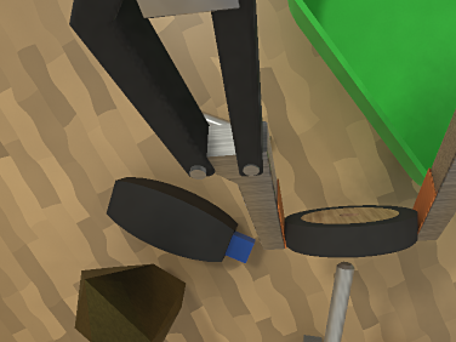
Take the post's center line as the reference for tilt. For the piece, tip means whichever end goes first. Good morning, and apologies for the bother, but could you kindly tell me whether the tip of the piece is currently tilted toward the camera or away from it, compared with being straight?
Toward

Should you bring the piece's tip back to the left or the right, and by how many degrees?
The left, 11°

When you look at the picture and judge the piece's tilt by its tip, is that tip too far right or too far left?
The tip is too far right.
